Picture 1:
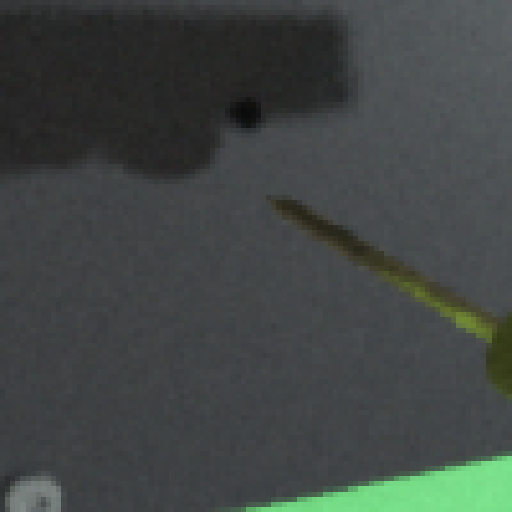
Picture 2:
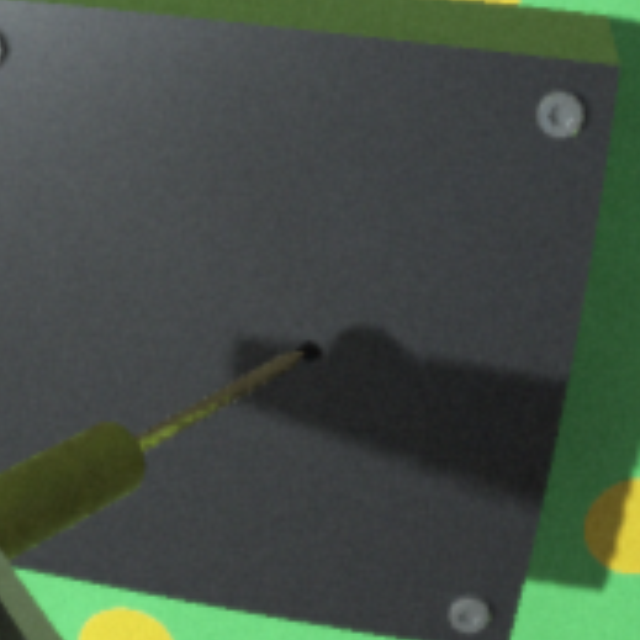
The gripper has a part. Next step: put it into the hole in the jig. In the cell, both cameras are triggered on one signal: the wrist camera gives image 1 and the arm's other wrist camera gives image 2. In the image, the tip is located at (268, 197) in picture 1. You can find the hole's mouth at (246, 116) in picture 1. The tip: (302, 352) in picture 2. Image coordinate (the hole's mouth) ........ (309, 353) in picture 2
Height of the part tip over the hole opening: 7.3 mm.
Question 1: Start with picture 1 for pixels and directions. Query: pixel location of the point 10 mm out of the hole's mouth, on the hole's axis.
(263, 171)

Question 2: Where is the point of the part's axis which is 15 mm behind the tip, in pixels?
(384, 266)

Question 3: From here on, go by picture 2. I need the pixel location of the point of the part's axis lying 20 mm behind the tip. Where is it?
(187, 417)

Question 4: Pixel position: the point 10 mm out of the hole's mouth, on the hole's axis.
(297, 394)

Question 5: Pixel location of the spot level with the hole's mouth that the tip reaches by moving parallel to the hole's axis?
(311, 324)

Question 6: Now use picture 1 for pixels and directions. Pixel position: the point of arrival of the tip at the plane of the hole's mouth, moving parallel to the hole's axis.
(255, 156)

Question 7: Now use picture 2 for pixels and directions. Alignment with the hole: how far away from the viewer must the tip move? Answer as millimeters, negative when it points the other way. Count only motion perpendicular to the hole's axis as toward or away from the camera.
3.4

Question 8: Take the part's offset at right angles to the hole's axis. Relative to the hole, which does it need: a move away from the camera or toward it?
away

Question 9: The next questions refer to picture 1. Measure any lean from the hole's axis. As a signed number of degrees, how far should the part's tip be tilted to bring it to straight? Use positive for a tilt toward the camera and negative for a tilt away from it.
-4°

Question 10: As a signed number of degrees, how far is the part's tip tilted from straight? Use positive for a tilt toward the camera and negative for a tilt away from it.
+4°
